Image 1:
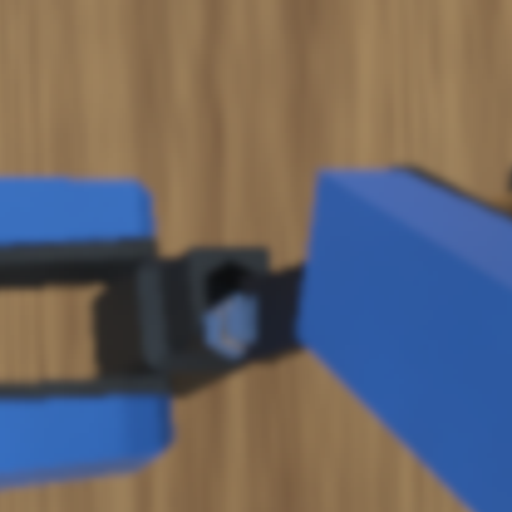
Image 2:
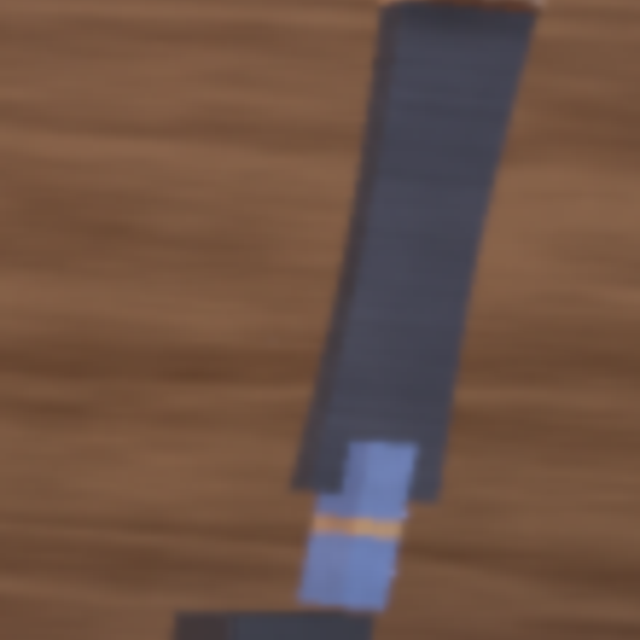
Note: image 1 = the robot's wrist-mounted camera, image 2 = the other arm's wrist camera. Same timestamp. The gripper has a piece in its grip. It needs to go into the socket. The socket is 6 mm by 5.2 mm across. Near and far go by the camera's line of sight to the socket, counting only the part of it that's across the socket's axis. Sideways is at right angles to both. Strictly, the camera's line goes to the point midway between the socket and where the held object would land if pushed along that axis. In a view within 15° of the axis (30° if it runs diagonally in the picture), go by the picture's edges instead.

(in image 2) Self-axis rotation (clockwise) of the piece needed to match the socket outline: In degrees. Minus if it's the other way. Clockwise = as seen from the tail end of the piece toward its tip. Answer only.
0
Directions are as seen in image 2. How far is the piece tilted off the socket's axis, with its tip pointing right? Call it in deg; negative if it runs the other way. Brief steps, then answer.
Tip at [341, 605]
30 mm back along its center line: [447, 66]
If it were straight, that would be at [382, 66]
The difference has a component of 66.6 px right
At about 20.21 px/mm, that's 66.6 / 20.21 = 3.3 mm
Its tail end leans asin(3.3 / 30) = 6° that way, so its tip points left
So: -6
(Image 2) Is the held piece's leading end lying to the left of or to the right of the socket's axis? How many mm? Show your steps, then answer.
Tip at [341, 605], socket at [272, 613]
Gap along the axis ≈ 0.4 mm
Pushed straight in, it lands at [340, 612]
Its miss has a component of 68.5 px right
Scale that way ≈ 18.99 px/mm
Offset = 68.5 / 18.99 = 3.6 mm
So: Right, 3.6 mm
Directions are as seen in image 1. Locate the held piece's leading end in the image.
[229, 329]
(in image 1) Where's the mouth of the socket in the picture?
[232, 290]
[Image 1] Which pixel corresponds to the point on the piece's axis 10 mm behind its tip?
[272, 316]
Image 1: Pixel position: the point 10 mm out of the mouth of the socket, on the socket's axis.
[278, 263]
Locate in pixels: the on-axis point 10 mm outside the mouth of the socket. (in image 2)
[284, 439]
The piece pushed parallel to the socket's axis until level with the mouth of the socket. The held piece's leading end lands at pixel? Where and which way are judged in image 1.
[227, 330]
